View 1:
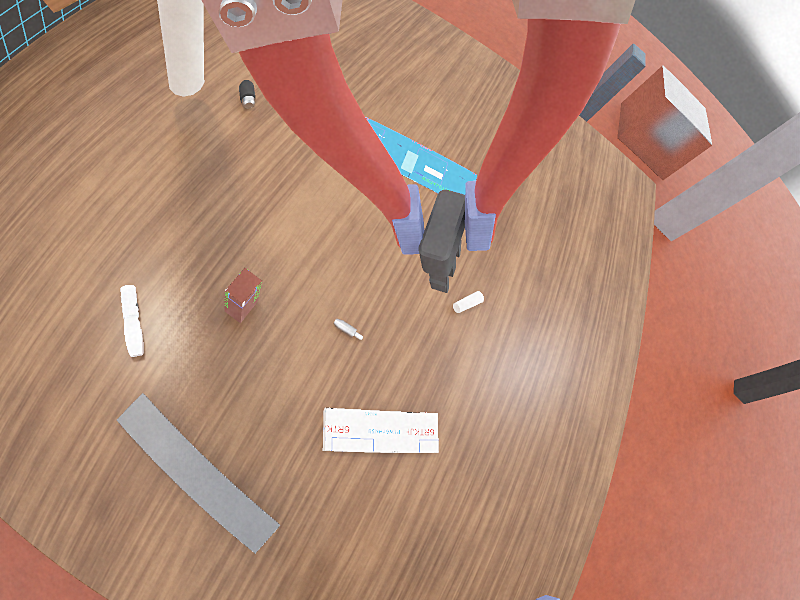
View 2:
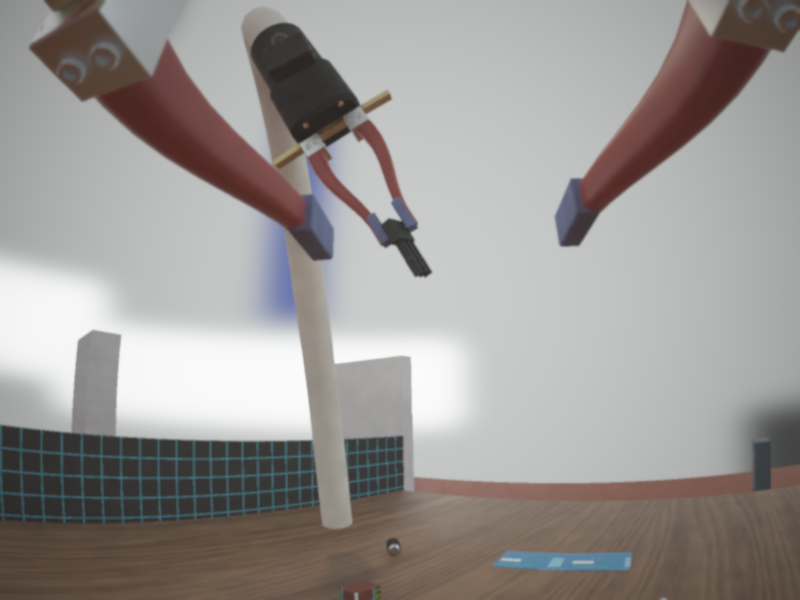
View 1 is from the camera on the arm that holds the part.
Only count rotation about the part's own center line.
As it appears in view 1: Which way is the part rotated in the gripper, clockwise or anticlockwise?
Clockwise
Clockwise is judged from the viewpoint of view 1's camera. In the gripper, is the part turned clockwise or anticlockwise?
Clockwise
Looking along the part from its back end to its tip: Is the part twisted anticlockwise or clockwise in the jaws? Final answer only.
Clockwise
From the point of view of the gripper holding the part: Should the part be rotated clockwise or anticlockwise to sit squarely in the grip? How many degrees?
21 degrees anticlockwise
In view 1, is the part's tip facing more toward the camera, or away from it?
Away
